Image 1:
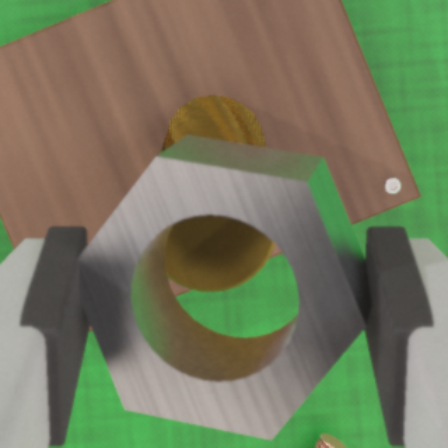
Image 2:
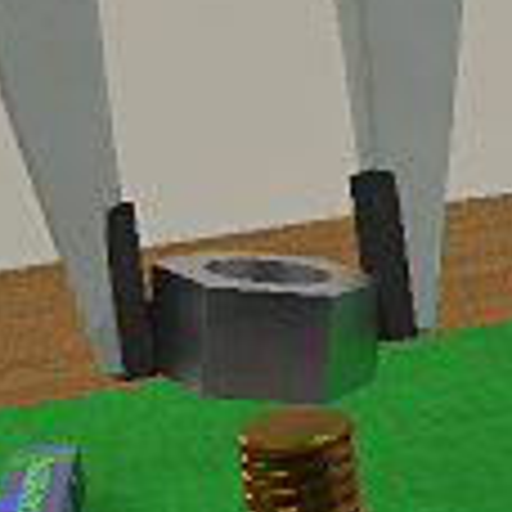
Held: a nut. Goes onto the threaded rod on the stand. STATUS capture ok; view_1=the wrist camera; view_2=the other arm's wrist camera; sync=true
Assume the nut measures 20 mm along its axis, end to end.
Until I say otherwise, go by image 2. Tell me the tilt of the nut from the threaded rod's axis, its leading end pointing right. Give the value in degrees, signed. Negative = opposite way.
-11
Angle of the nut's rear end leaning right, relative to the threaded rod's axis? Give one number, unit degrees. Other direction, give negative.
11
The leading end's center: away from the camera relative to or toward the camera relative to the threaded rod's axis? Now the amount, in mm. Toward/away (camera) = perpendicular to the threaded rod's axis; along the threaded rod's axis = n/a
away, 3 mm
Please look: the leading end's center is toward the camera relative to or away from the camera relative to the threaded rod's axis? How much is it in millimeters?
away, 3 mm
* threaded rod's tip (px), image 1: (209, 226)
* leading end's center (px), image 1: (239, 262)
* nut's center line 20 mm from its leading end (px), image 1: (214, 297)
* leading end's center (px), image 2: (260, 375)
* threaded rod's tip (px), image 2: (293, 424)
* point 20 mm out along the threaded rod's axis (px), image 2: (282, 323)
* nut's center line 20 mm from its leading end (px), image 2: (268, 273)
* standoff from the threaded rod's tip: 10 mm
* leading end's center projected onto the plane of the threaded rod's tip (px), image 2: (265, 422)
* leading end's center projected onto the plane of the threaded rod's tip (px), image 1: (239, 247)
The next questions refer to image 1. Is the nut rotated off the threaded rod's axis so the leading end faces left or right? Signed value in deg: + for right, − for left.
11
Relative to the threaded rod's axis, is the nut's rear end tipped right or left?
left
